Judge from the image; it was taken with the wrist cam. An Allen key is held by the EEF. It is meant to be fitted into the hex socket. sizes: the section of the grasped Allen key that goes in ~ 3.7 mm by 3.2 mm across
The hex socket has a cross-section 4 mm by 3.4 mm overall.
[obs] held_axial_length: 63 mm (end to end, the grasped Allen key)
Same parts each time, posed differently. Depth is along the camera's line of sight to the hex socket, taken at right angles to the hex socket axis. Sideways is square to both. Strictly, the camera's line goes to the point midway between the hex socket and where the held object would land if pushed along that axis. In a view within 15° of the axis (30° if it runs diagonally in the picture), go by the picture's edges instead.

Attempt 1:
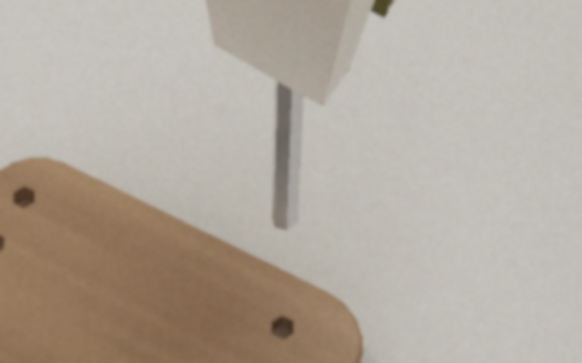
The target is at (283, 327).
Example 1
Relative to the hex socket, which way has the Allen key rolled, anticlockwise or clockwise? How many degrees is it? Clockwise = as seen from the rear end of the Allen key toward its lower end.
7° anticlockwise
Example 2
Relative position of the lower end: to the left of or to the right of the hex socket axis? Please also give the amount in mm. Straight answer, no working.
0.2 mm left

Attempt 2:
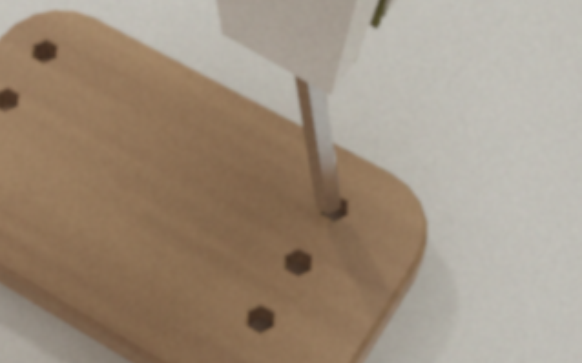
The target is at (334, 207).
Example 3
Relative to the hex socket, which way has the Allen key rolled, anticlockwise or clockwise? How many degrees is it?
0°
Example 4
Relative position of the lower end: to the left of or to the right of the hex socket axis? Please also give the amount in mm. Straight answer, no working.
0.9 mm left

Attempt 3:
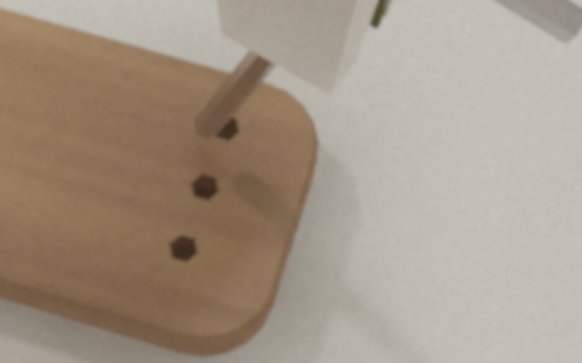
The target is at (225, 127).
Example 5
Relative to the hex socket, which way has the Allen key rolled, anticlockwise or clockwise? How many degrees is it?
8° clockwise
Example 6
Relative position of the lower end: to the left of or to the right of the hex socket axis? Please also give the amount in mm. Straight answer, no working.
2.8 mm left

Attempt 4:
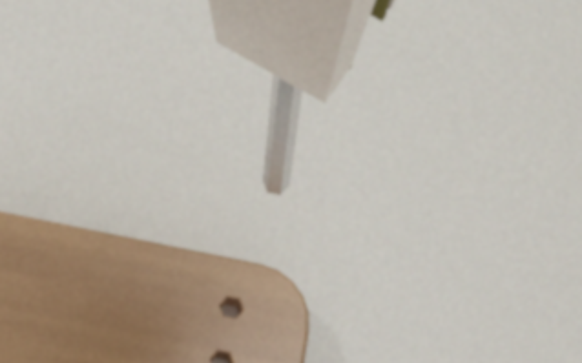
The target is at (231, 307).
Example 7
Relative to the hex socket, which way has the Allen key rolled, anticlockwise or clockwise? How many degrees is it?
3° clockwise

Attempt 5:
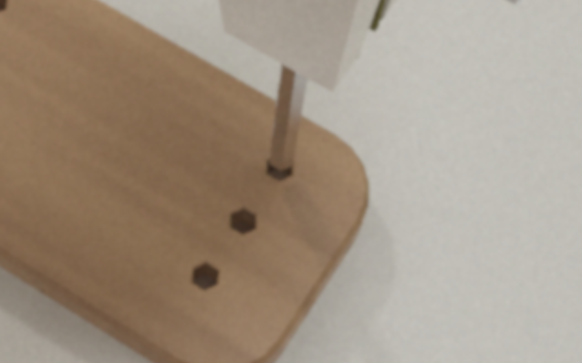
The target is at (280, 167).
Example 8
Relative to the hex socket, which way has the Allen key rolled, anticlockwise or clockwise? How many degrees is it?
0°
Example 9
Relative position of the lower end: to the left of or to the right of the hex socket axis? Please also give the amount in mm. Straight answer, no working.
0.0 mm

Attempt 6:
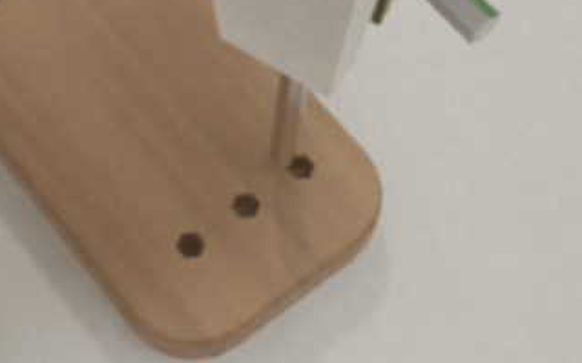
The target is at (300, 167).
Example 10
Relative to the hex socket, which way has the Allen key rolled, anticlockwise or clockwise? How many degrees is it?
2° anticlockwise
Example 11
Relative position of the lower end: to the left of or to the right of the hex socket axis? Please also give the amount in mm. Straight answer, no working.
2.7 mm left

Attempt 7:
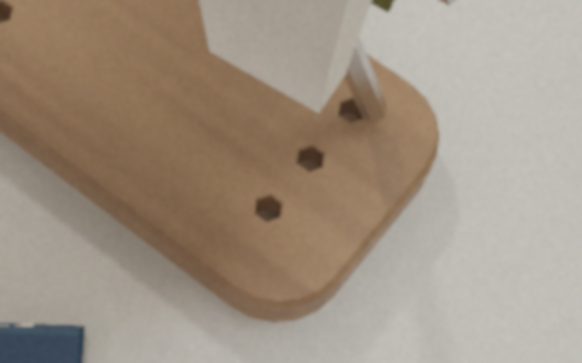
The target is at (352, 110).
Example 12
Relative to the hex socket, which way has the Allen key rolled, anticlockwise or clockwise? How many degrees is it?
2° clockwise
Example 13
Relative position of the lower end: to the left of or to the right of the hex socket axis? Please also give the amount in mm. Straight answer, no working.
3.0 mm right

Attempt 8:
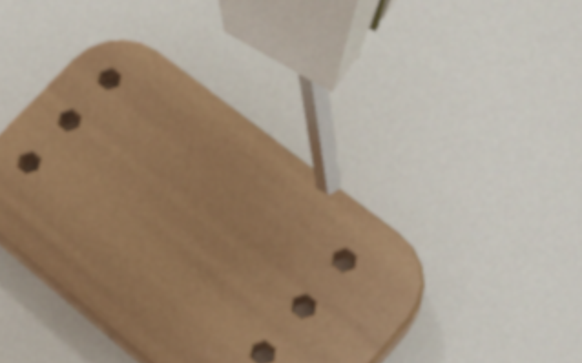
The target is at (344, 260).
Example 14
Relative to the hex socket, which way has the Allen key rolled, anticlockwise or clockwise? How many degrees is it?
9° anticlockwise
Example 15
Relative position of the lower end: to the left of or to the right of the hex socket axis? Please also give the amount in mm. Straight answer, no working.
2.8 mm left
